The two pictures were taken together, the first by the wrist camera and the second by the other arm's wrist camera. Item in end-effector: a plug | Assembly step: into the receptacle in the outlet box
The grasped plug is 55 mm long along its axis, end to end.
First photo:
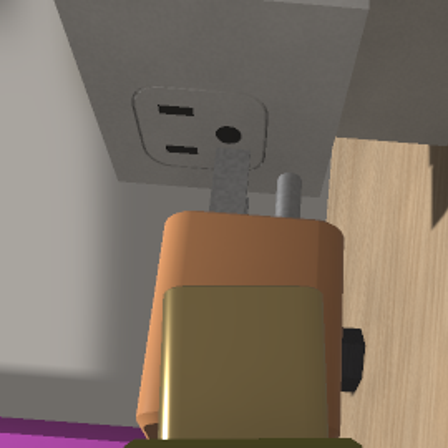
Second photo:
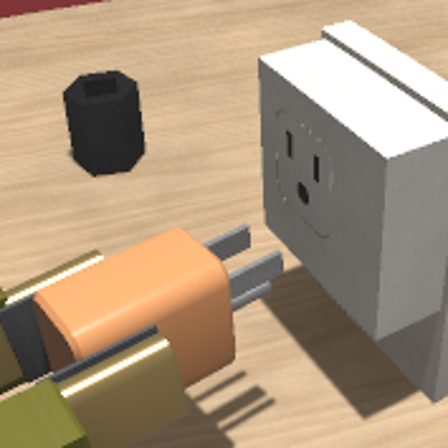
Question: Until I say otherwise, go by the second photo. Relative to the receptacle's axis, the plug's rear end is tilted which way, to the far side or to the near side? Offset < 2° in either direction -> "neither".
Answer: Near side
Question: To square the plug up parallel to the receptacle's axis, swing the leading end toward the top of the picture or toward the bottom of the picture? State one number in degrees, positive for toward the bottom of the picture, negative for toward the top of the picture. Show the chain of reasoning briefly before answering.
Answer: Leading end at (266, 264)
50 mm back along its center line: (81, 358)
If it were straight, that would be at (69, 339)
The difference has a component of 20.0 px toward the bottom of the picture
At about 4.59 px/mm, that's 20.0 / 4.59 = 4.4 mm
Its rear end leans asin(4.4 / 50) = 5° that way, so its leading end points toward the top of the picture
Answer: +5
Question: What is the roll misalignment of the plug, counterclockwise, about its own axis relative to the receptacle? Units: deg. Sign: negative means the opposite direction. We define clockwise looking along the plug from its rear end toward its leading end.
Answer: +1
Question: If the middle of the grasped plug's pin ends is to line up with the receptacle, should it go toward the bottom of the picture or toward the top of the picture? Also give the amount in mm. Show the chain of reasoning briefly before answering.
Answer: Leading end at (266, 264), receptacle at (302, 174)
Gap along the axis ≈ 17.0 mm
Pushed straight in, it lands at (326, 241)
Its miss has a component of 71.0 px toward the bottom of the picture
Scale that way ≈ 4.07 px/mm
Offset = 71.0 / 4.07 = 17.4 mm
Answer: Up, 17.4 mm
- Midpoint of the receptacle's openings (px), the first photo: (202, 133)
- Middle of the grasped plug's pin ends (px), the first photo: (259, 177)
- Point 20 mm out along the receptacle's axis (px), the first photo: (193, 215)
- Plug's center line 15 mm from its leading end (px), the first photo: (254, 241)
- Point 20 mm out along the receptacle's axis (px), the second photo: (230, 199)
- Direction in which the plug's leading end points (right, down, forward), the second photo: [0.77, -0.37, 0.53]
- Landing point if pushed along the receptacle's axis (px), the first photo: (265, 101)
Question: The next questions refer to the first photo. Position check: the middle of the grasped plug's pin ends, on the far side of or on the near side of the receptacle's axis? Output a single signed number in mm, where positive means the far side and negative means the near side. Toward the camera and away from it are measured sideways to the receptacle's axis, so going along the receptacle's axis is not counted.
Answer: -11.9
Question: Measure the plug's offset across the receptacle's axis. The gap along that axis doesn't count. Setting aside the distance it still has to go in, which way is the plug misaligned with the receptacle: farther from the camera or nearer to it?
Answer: Nearer
